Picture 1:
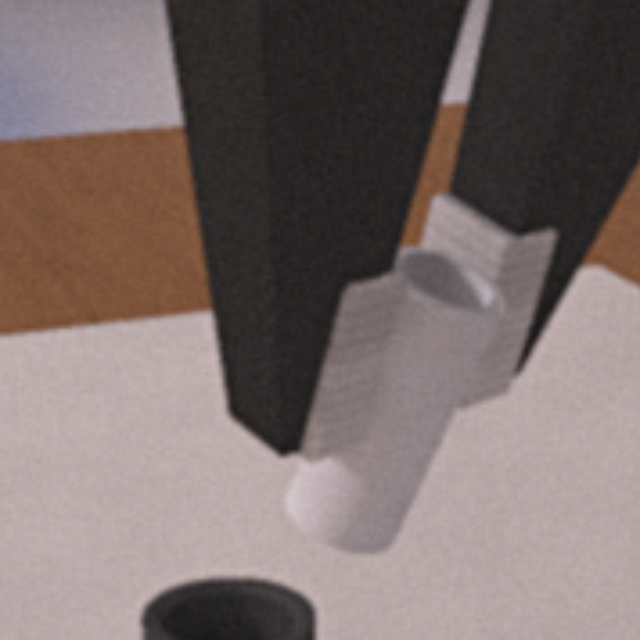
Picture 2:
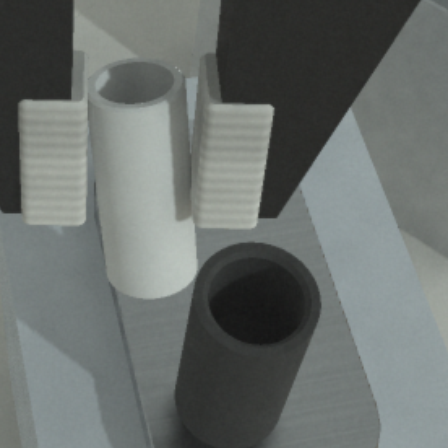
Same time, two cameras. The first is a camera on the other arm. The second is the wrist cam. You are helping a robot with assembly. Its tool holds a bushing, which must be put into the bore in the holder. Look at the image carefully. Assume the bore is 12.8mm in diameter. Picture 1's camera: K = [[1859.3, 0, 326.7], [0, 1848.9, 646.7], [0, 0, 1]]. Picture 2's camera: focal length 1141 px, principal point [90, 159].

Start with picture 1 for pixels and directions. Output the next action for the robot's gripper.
Swing the bushing's rear end 19° left and 11° farther from the camera, pivoting on its tip. Move the bushing 11 mm left and 9 mm closer to the camera. Then push it straight in.
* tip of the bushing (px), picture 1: [341, 517]
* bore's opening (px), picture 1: [228, 615]
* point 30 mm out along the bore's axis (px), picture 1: [223, 314]
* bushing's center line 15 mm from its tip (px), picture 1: [396, 393]
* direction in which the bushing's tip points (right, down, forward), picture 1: [-0.34, 0.73, 0.59]
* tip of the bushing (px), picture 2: [151, 267]
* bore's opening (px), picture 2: [257, 297]
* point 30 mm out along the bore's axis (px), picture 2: [293, 171]
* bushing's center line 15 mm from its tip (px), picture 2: [142, 172]
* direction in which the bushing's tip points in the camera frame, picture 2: [0.10, 0.81, 0.57]
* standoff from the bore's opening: 6 mm
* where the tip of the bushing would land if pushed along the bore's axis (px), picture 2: [149, 290]
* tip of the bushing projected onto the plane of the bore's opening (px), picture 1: [340, 573]
